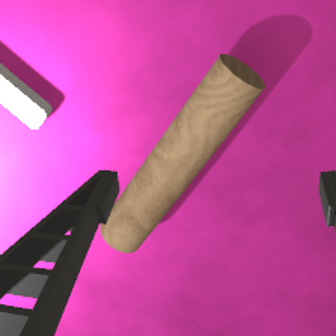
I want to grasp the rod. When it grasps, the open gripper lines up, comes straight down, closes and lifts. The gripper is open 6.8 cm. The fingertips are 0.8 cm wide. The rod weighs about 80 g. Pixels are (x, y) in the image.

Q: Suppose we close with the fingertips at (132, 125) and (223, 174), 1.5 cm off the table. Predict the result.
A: It's held firmly, and lifts cleanly.
